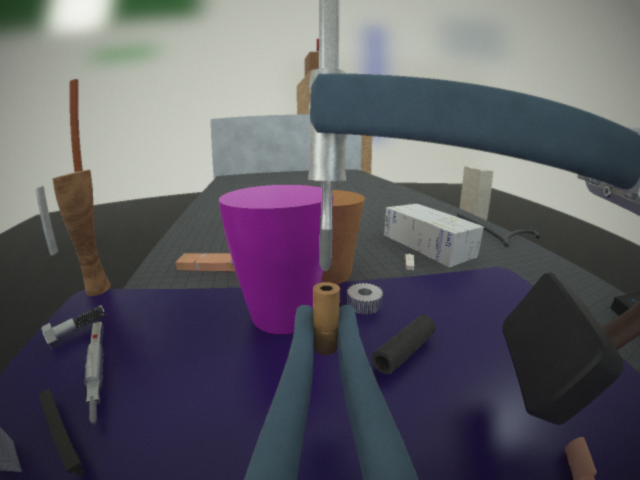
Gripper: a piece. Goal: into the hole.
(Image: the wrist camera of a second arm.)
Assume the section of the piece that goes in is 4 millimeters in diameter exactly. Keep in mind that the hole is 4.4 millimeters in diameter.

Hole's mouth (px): [326, 288]
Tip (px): [325, 269]
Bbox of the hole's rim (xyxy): [320, 285, 332, 291]
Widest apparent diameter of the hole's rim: 13 px
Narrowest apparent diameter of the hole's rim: 6 px
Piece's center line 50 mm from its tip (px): [328, 113]
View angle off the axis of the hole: 63 degrees
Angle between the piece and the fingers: 93 degrees
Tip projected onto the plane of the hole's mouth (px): [325, 290]

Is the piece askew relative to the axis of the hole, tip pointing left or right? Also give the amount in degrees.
Left, 1 degree

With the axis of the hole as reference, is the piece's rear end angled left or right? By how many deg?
Right, 1 degree

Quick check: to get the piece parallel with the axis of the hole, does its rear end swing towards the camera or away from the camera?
Towards

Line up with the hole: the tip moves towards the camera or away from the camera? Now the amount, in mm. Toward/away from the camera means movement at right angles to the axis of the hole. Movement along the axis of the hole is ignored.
Away, 2 mm
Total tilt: 3 degrees
